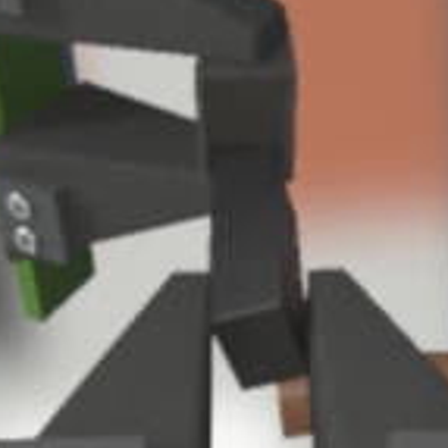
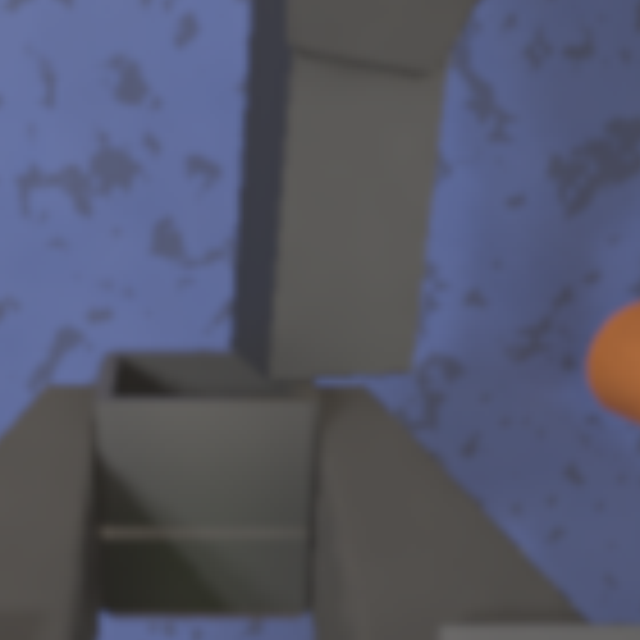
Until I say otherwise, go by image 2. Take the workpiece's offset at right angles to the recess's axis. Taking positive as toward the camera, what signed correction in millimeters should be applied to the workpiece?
+2.4 mm

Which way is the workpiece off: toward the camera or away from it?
Away from the camera, 2.4 mm.

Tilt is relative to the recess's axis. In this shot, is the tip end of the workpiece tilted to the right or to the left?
It's tilted to the left.

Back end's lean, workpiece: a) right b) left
a

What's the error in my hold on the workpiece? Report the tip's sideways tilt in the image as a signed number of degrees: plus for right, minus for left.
-3°

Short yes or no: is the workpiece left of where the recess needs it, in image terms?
No

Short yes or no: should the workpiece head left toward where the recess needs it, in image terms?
Yes

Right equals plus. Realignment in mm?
-11.5 mm
